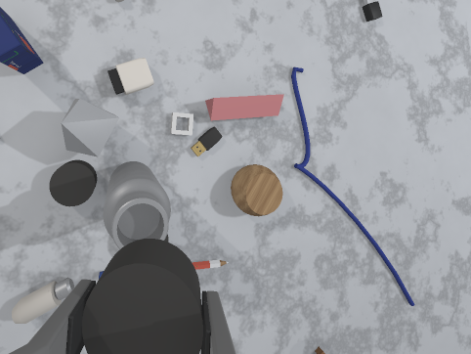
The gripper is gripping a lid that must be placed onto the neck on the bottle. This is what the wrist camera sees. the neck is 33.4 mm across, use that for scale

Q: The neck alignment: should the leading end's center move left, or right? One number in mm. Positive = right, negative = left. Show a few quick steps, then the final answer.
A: Leading end at [150, 289], neck at [140, 227]
Gap along the axis ≈ 48.4 mm
Pushed straight on, it lands at [140, 235]
Its miss has a component of 1.5 px left
Scale that way ≈ 1.76 px/mm
Offset = 1.5 / 1.76 = 0.9 mm
So: 0.9
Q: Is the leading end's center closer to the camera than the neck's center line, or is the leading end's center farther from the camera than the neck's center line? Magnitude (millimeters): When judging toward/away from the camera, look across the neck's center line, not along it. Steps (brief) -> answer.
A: Leading end at [150, 289], neck at [140, 227]
Gap along the axis ≈ 48.4 mm
Pushed straight on, it lands at [140, 235]
Its miss has a component of 7.5 px farther from the camera
Scale that way ≈ 1.72 px/mm
Offset = 7.5 / 1.72 = 4.4 mm
So: farther, 4.4 mm
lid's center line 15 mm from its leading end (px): [144, 317]
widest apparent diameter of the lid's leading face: 104 px
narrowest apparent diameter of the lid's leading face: 97 px
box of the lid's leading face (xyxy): [102, 238, 200, 341]
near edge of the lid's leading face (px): [142, 238]
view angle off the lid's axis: 32°
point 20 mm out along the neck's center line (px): [144, 243]
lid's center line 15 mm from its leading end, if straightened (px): [156, 318]
